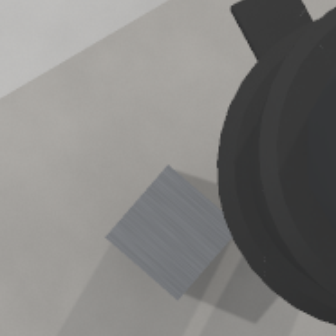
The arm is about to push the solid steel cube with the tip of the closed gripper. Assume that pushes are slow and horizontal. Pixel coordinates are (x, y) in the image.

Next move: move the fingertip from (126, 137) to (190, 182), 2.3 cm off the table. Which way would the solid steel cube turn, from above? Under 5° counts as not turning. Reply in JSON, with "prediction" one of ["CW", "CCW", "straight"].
{"prediction": "CW"}
